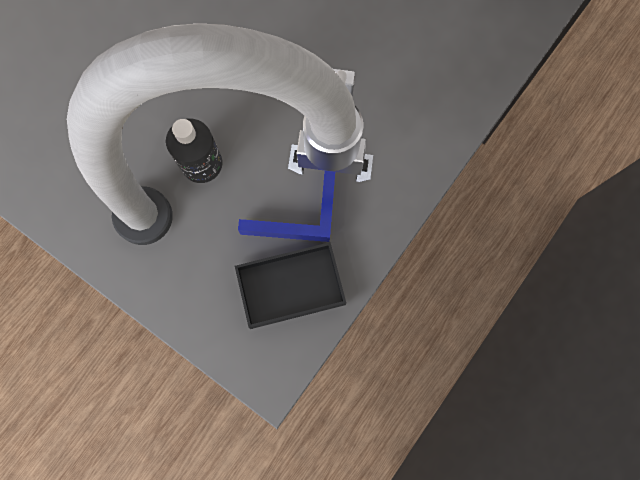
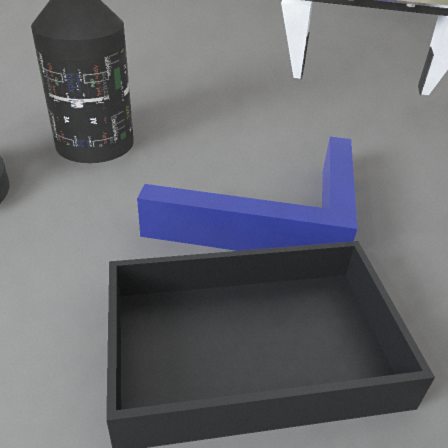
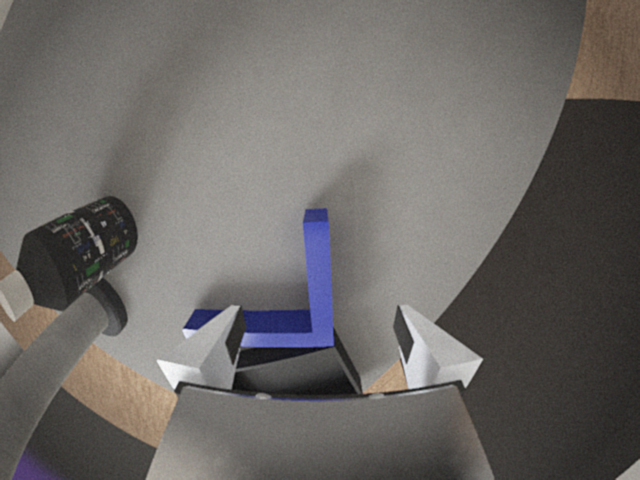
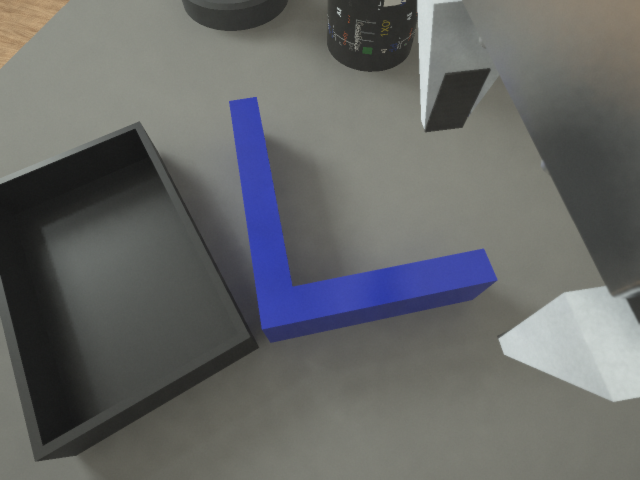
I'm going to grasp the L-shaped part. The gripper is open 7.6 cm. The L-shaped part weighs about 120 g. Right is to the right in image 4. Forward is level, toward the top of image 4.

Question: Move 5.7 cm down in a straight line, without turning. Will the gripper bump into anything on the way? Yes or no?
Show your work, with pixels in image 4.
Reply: Path of the gripper's tip: [477, 218] to [431, 276]
Height above the table: 9.1 cm to 3.4 cm
Nothing is in the way.
Answer: No
